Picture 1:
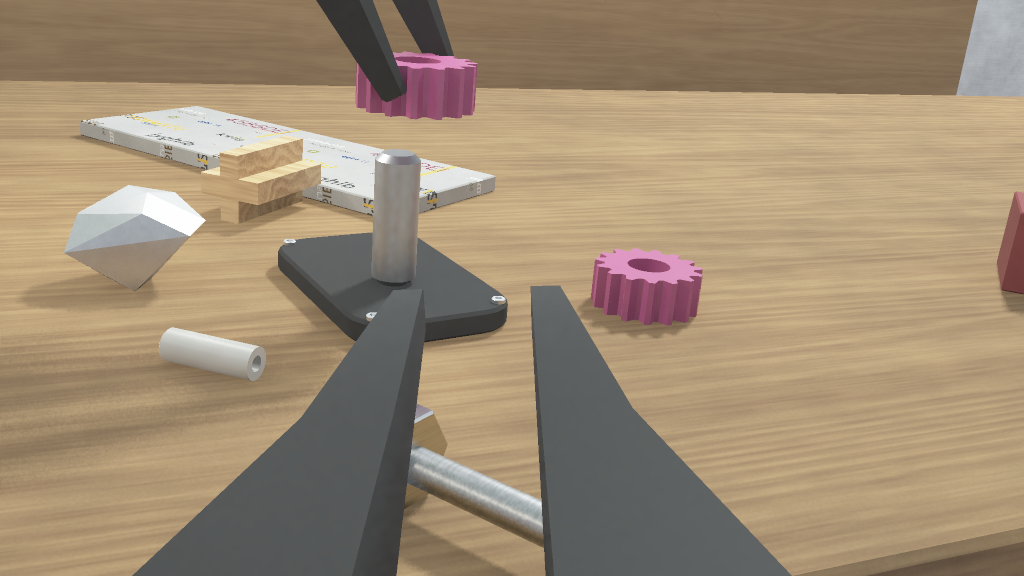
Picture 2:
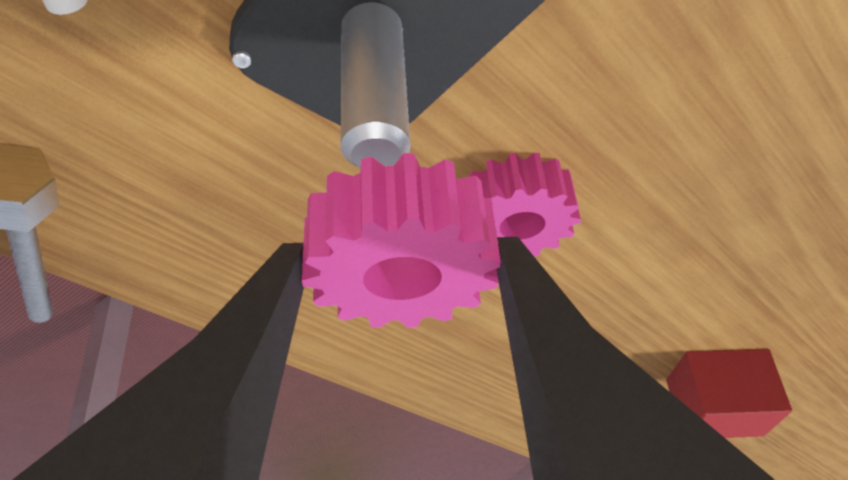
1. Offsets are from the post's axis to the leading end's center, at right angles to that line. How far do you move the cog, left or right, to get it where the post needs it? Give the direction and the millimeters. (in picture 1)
4 mm left

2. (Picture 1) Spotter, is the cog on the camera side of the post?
No
